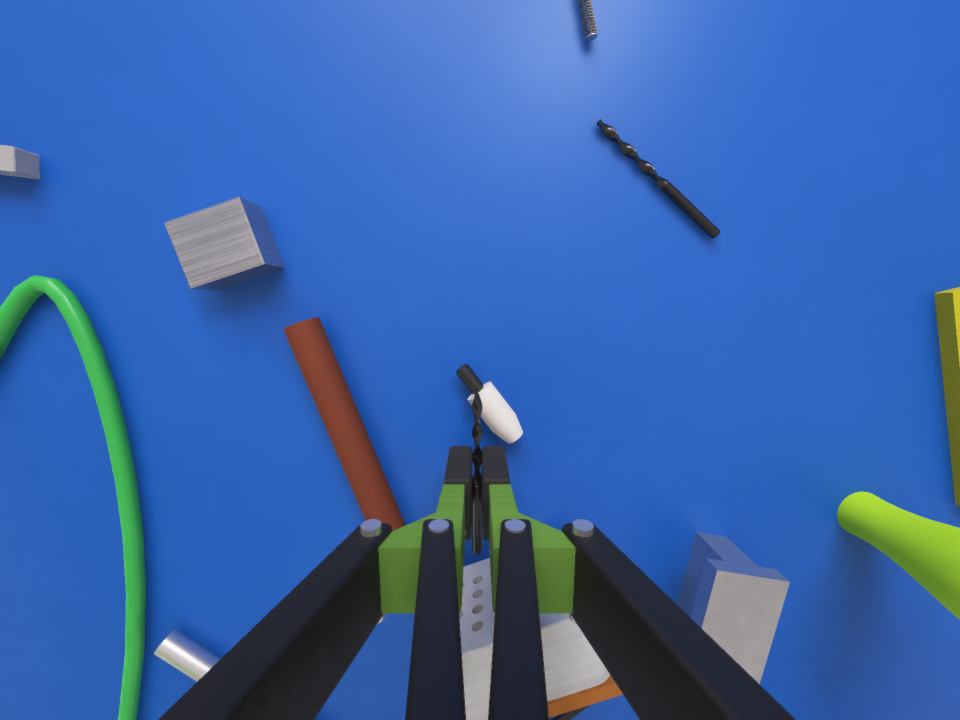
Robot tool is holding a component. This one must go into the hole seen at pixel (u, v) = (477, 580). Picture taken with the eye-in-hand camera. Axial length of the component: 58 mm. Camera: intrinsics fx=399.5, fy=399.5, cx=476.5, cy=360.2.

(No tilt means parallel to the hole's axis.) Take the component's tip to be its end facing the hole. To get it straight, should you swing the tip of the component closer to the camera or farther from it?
closer
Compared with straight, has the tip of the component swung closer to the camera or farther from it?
farther
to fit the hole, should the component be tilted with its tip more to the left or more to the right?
right
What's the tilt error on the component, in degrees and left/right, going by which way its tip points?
19° left
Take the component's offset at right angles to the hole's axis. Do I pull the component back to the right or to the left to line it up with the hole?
left
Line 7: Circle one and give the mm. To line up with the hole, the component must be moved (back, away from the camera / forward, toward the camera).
Back, away from the camera, 2 mm
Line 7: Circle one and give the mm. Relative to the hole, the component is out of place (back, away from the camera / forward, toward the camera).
Forward, toward the camera, 2 mm
